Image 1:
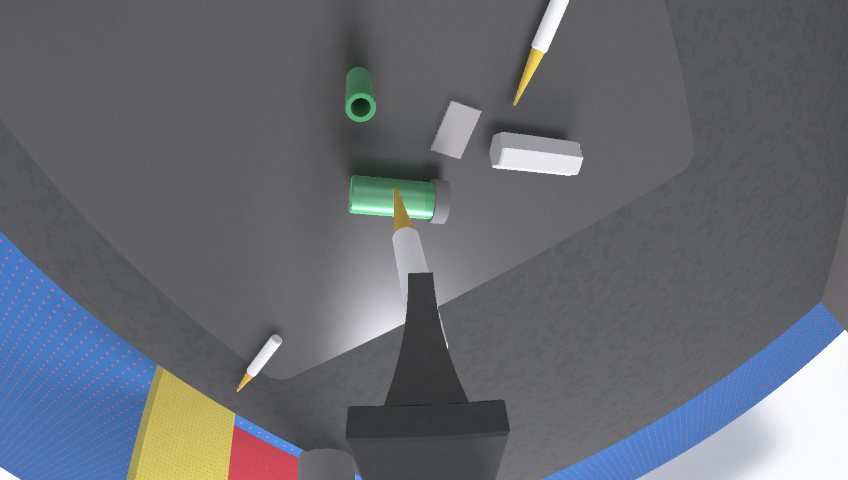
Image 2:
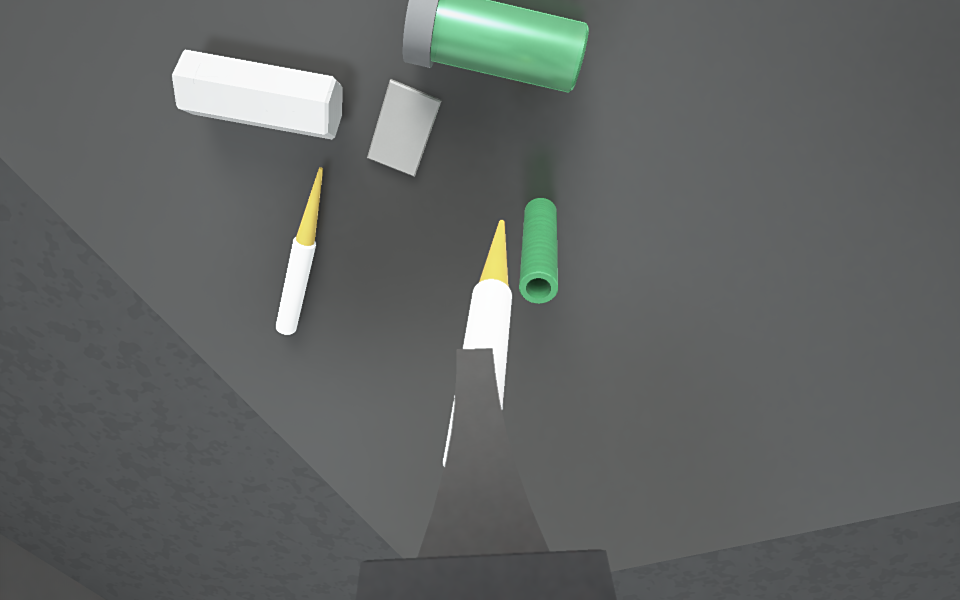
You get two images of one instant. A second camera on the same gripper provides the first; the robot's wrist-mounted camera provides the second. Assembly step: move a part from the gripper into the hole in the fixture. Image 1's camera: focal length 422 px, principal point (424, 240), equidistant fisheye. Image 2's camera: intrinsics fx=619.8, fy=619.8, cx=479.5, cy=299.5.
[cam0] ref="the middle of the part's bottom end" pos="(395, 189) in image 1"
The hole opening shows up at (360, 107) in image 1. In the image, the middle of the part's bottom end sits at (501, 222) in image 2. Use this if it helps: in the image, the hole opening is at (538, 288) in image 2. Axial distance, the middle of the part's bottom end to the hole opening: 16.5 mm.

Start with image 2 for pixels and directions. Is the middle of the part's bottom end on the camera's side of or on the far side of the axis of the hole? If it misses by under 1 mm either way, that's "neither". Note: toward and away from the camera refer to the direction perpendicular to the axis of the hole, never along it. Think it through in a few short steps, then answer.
Image 2: tip at (501, 222), hole at (538, 288)
Image 1: tip at (395, 189), hole at (360, 107)
Let g be the gap along the axis, d the offset away from image 2's camera, and s the offset to the right in image 2
s ≈ -14.2 mm
In image 2 it looks -20.8 mm out along the axis: 0.57 g + 0.82 d + 0.04 s = -20.8
In image 1 it looks 39.7 mm out along the axis: 0.29 g - 0.95 d - 0.03 s = 39.7
Solving: g = 16.7 mm, d = -36.3 mm
=> camera's side

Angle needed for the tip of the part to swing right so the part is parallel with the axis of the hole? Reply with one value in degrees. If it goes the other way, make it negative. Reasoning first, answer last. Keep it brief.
Tip at (501, 222)
50 mm back along its center line: (489, 317)
If it were straight, that would be at (489, 317)
The difference has a component of 0.0 px right
At about 3.93 px/mm, that's 0.0 / 3.93 = 0.0 mm
Its tail end leans asin(0.0 / 50) = 0° that way
=> 0
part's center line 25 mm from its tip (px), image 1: (401, 217)
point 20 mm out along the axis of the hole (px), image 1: (361, 121)
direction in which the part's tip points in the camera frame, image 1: [-0.16, -0.57, 0.80]
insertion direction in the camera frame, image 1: [-0.16, -0.57, 0.80]
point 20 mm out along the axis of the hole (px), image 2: (537, 321)
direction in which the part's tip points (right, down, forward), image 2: [0.09, -0.58, 0.81]
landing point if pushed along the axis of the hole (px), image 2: (504, 199)
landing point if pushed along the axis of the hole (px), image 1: (392, 174)

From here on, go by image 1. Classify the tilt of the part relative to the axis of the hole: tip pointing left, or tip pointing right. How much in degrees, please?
0°
